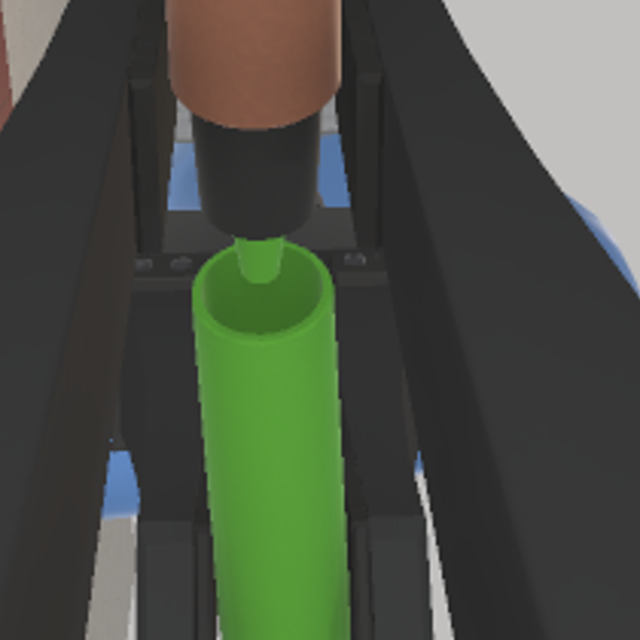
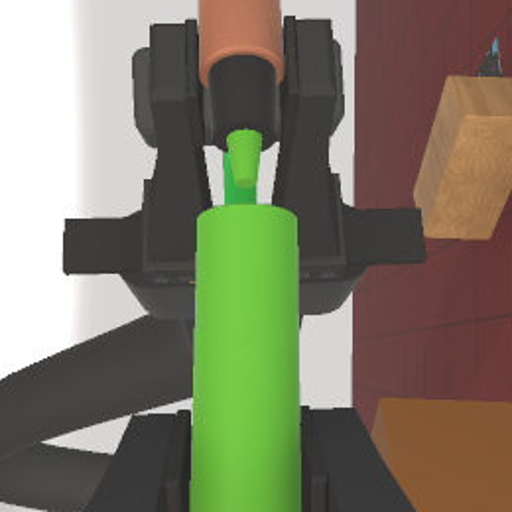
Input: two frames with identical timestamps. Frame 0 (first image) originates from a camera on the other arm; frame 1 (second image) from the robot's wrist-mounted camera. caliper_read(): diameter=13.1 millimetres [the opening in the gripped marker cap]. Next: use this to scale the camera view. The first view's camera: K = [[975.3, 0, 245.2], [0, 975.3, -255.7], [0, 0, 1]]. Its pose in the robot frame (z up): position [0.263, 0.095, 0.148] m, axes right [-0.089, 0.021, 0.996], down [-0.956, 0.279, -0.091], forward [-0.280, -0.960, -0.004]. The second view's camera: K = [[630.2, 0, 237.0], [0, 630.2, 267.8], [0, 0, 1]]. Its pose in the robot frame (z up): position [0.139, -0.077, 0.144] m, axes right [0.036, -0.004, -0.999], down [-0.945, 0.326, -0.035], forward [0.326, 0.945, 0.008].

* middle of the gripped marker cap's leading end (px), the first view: (261, 286)
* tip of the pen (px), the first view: (260, 268)
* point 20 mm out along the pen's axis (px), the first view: (263, 425)
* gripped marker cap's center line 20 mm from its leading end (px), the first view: (272, 442)
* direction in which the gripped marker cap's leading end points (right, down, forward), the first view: [-0.06, -0.98, -0.19]
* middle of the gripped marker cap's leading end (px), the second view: (247, 219)
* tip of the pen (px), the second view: (246, 183)
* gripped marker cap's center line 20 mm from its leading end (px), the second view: (246, 351)
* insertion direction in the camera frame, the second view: [-0.03, -0.95, 0.33]
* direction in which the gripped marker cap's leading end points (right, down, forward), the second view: [0.01, -0.97, 0.24]
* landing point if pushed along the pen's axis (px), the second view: (245, 161)
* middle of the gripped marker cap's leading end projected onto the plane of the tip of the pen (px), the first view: (260, 210)
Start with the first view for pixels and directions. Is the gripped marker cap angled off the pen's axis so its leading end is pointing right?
no
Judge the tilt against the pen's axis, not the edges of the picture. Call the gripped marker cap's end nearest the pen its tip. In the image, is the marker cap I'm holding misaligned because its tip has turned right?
No
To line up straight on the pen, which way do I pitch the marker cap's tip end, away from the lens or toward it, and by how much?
Toward the lens, 5°
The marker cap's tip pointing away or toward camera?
away
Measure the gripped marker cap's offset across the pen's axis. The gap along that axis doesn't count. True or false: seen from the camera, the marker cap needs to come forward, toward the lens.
True
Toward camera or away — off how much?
8 mm away from the camera.
